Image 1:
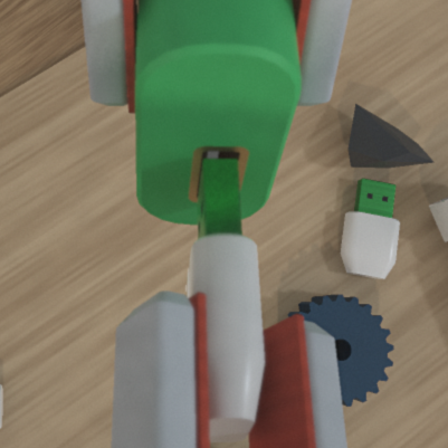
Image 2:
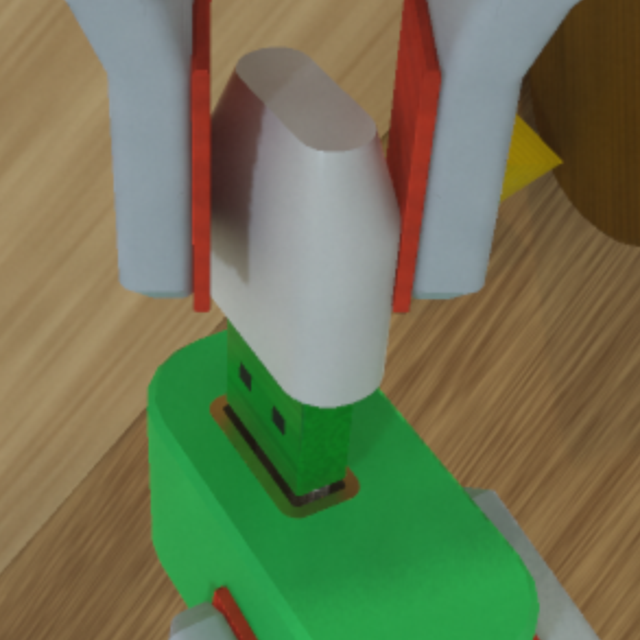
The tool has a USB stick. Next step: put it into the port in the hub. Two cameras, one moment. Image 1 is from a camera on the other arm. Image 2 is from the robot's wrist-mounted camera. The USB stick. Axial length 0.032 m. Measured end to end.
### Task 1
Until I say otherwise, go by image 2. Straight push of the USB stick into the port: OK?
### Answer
Yes. It's lined up and straight, so slide it straight in.
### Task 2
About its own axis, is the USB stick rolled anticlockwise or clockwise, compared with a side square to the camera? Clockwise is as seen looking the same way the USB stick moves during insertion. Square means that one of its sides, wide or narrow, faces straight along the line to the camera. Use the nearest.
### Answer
Anticlockwise
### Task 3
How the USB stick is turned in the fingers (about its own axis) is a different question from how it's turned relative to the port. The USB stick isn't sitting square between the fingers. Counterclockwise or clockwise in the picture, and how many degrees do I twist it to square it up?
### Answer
Clockwise, 27°
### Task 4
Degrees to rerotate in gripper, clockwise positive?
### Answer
+27°
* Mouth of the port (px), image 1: (217, 176)
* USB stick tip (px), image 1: (216, 181)
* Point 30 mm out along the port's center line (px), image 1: (225, 403)
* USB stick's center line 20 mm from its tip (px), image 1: (221, 325)
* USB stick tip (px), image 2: (284, 439)
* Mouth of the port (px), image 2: (282, 446)
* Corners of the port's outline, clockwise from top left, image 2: (220, 407), (272, 388), (348, 487), (294, 509)
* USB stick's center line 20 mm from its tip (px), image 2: (295, 244)
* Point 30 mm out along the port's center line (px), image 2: (301, 136)
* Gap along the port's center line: 1 mm
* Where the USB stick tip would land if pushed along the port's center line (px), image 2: (284, 446)
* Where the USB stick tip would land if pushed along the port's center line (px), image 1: (216, 176)
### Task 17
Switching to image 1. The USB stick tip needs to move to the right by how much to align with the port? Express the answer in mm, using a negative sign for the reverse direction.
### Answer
0
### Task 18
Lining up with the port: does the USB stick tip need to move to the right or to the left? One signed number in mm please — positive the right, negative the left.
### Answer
0
